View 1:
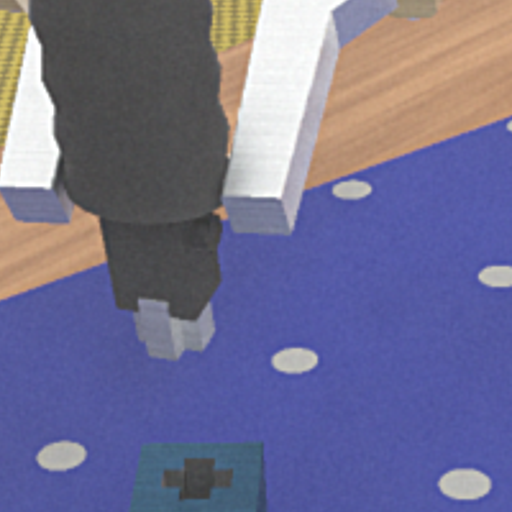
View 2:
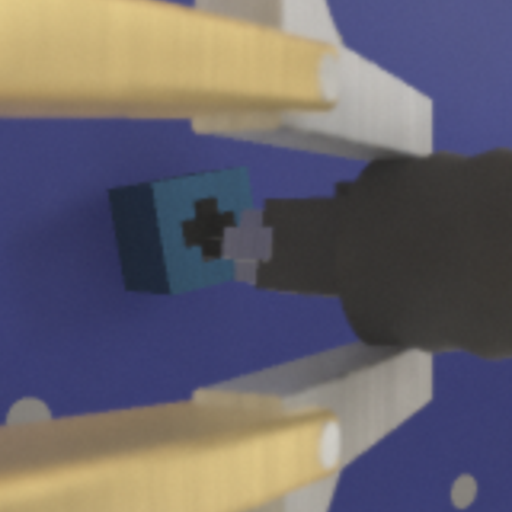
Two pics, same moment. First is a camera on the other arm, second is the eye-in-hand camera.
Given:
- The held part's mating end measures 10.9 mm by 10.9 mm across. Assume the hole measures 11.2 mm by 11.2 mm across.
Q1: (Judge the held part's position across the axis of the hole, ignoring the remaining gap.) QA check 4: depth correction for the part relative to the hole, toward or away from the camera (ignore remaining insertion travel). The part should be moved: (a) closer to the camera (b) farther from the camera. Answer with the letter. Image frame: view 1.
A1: a
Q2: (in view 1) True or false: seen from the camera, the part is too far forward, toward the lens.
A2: False
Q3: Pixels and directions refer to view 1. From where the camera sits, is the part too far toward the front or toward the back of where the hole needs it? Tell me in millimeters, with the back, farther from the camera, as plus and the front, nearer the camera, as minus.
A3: +6.4 mm
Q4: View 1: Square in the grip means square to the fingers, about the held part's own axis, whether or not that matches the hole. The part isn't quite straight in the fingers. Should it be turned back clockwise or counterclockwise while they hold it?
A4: It should be turned back counterclockwise, 8 degrees.
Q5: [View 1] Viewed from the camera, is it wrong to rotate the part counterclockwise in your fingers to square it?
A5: No
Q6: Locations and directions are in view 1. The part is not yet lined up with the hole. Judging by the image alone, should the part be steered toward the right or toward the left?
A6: Toward the right
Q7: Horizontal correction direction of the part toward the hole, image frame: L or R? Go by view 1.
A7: R
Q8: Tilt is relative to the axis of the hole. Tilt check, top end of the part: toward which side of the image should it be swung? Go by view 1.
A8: Right
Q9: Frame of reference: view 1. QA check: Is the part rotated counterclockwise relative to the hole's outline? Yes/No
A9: No
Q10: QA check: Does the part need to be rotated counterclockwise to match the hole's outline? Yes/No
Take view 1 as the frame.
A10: Yes
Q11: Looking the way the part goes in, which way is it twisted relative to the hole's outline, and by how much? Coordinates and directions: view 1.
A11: Clockwise, 19°
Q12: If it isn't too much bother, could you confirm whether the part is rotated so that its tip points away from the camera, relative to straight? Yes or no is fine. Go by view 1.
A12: Yes
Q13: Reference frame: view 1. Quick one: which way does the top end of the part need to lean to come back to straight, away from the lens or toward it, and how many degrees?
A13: Away from the lens, 7°
